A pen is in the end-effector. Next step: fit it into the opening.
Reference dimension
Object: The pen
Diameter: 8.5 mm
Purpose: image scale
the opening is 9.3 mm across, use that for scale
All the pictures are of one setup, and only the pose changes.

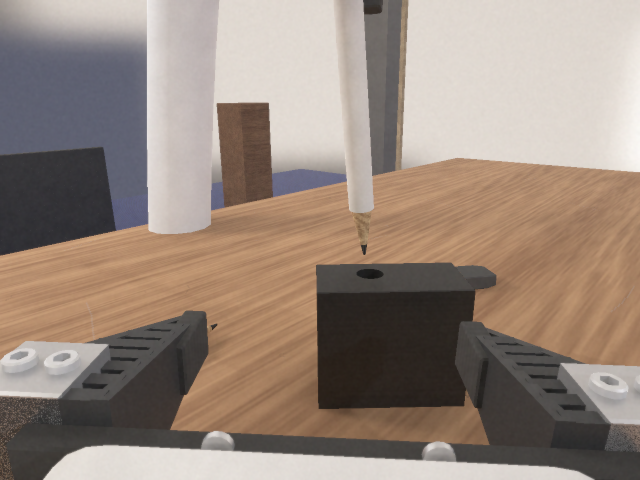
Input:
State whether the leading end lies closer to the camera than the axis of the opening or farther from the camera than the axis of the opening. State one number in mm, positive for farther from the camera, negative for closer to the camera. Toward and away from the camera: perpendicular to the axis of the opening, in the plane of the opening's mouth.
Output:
11.6
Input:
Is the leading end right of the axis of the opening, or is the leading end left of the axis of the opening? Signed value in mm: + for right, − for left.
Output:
-2.1
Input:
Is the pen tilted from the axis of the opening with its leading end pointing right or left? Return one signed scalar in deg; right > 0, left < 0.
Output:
4
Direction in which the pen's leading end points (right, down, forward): [0.10, 0.90, 0.43]
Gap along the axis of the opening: 2.8 mm

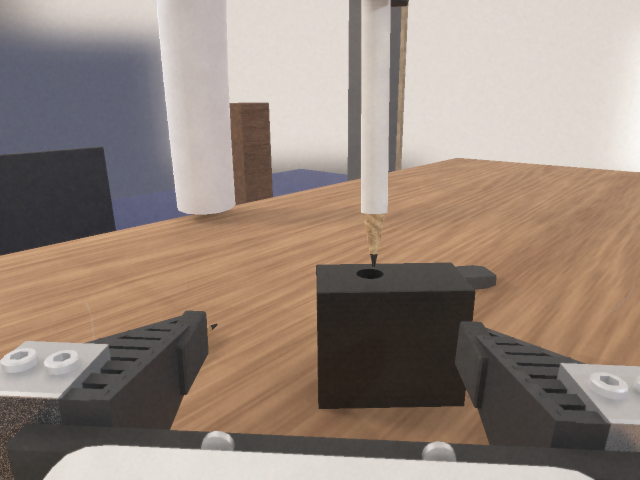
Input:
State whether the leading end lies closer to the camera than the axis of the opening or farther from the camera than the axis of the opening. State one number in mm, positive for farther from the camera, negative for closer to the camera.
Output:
-3.3
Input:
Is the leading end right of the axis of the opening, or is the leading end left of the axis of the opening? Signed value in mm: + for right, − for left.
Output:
1.2
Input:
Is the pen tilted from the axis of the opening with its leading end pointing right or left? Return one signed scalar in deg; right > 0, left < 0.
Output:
1
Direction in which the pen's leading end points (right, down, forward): [0.01, 0.98, 0.19]
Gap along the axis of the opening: 3.8 mm

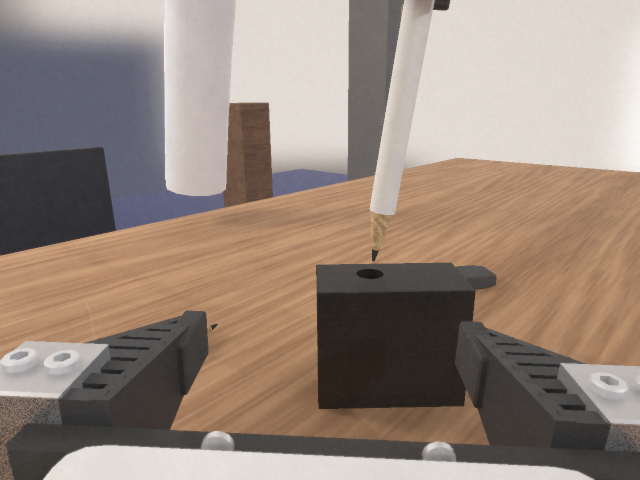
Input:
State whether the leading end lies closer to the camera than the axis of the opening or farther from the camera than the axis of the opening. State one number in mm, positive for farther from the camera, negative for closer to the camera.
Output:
4.7
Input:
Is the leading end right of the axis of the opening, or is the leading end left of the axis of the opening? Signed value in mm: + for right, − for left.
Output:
1.1
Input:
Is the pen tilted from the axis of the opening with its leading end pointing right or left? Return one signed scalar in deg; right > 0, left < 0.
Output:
-8
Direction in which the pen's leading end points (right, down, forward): [-0.12, 0.94, 0.32]
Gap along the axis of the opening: 2.8 mm

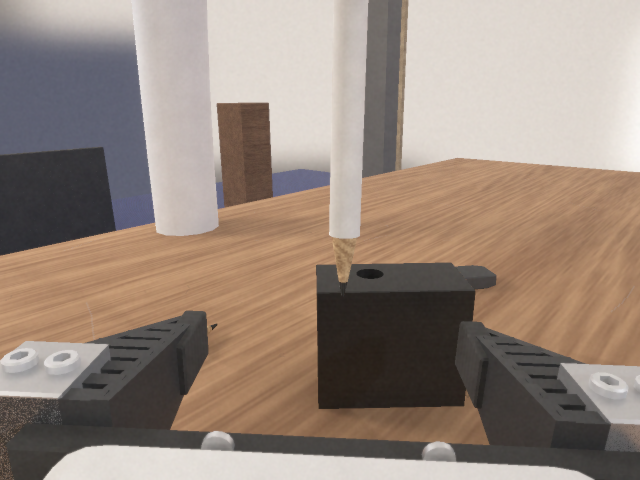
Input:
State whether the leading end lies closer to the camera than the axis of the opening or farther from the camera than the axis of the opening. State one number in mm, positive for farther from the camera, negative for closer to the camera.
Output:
-24.0
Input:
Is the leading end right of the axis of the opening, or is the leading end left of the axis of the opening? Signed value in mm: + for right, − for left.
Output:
-8.3
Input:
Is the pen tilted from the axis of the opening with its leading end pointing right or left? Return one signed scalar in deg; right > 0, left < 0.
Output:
-1
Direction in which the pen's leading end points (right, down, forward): [-0.01, 0.97, 0.25]
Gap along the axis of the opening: 2.5 mm

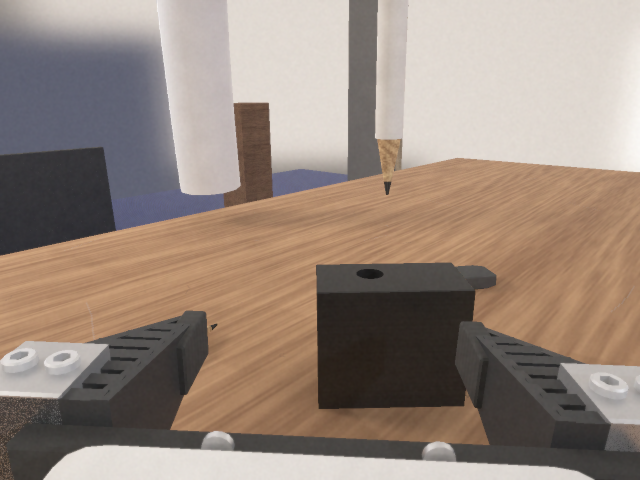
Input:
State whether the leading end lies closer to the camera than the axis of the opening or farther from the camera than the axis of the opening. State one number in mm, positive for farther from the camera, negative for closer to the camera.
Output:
2.2
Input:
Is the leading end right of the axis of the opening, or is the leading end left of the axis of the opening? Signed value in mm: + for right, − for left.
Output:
4.9
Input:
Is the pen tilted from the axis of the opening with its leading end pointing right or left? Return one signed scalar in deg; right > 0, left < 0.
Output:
0
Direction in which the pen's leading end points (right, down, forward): [0.02, 0.94, 0.33]
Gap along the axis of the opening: 26.8 mm

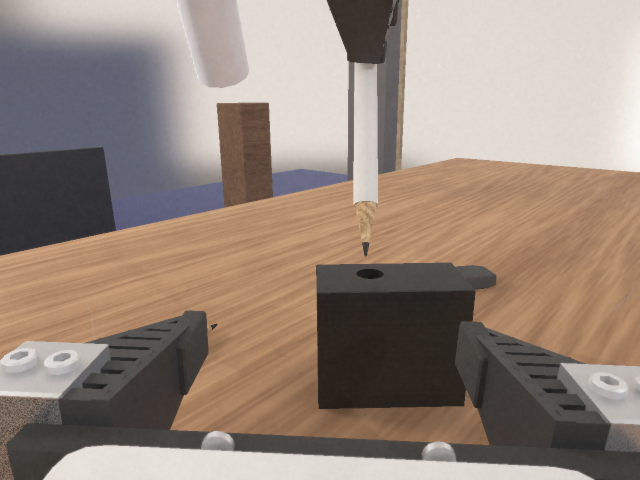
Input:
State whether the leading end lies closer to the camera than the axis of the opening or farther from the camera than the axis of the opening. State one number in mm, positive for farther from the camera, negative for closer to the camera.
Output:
0.6
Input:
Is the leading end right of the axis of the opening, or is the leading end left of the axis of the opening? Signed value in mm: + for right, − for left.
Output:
-1.6
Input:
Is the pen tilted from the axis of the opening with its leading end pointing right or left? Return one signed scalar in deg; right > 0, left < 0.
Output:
1
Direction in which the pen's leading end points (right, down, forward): [-0.03, 0.97, -0.26]
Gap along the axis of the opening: 6.1 mm

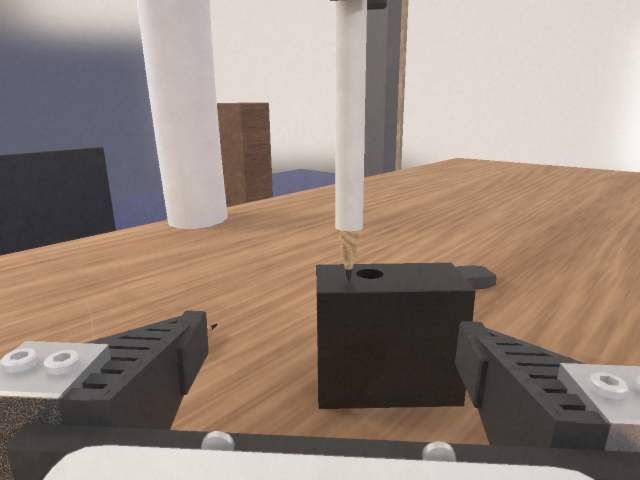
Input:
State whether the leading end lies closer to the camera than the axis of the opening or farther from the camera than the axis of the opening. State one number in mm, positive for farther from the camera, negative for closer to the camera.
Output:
-7.3
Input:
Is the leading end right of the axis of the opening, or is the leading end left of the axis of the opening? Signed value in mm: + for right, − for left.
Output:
-7.0
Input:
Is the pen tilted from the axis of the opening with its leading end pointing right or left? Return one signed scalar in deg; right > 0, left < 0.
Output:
0
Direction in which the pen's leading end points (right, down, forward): [0.01, 0.95, 0.30]
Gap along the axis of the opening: 0.1 mm

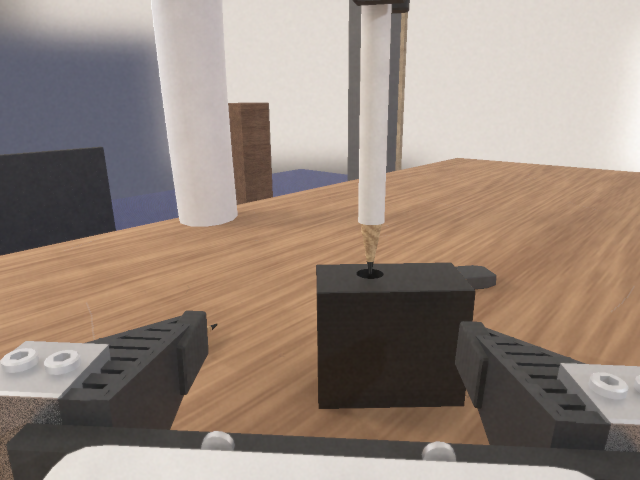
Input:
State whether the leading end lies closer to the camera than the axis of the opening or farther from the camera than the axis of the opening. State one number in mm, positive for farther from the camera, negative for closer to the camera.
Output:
0.0
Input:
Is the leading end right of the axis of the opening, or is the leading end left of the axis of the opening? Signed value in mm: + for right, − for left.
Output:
0.0
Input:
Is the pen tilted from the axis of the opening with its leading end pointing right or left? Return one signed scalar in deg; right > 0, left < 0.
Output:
0
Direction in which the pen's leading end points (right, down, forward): [0.01, 0.95, 0.30]
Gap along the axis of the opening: 0.1 mm
